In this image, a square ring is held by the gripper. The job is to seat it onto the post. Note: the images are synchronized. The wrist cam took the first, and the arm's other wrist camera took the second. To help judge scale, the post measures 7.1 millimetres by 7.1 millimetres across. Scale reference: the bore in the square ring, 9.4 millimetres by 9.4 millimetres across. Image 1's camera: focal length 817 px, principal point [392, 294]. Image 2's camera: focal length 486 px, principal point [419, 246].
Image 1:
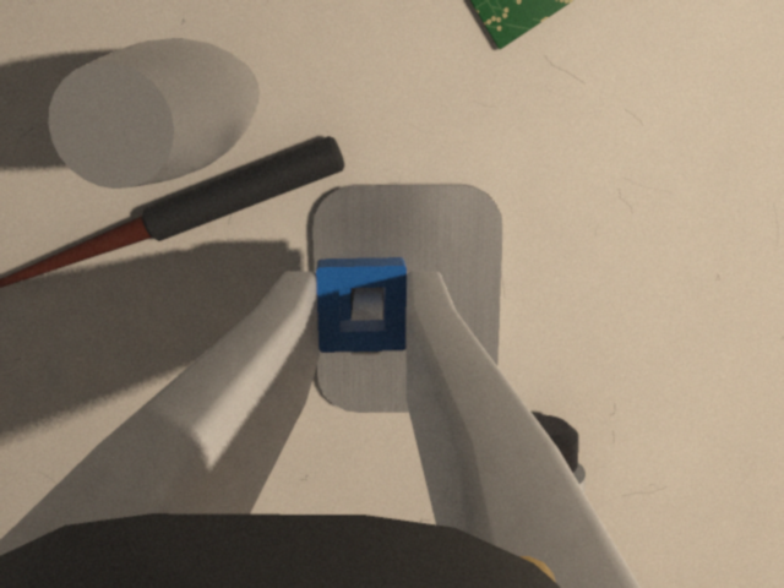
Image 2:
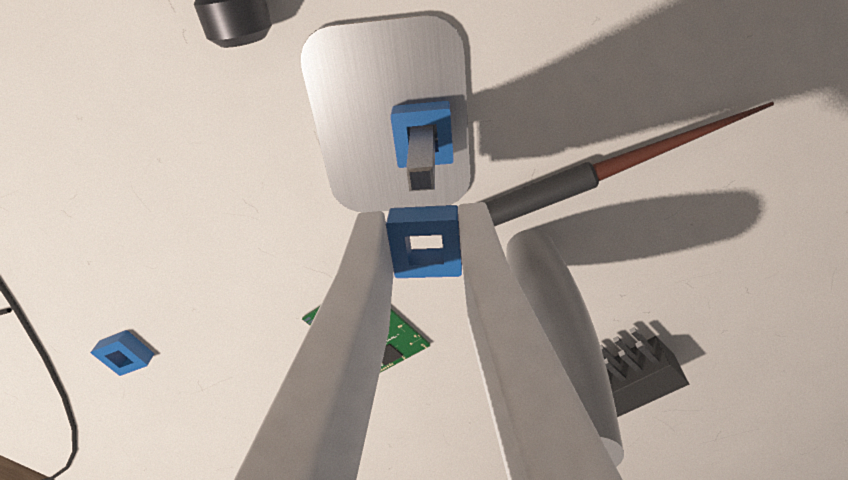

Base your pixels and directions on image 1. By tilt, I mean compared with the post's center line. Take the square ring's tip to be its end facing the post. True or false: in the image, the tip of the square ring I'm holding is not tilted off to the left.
False

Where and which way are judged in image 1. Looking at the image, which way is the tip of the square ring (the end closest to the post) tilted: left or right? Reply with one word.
left

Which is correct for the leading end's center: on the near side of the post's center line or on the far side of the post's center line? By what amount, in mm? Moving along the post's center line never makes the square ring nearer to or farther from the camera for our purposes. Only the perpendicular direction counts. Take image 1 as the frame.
12 mm to the near side

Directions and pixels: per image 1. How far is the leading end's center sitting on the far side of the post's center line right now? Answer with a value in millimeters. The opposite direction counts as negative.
-12
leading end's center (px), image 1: [361, 299]
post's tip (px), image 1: [366, 341]
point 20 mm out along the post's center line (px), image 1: [363, 375]
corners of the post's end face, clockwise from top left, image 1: [353, 329], [378, 329], [378, 352], [354, 352]
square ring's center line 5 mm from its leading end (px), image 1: [362, 306]
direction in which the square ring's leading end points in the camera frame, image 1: [-0.06, -0.29, 0.96]
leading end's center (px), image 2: [426, 234]
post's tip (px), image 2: [420, 180]
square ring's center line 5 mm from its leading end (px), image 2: [425, 245]
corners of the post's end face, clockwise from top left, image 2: [409, 172], [429, 170], [431, 188], [411, 190]
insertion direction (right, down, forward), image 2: [0.03, -0.59, 0.81]
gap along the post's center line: 8 mm
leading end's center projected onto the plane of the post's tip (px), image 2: [427, 219]
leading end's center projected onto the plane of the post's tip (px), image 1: [362, 288]
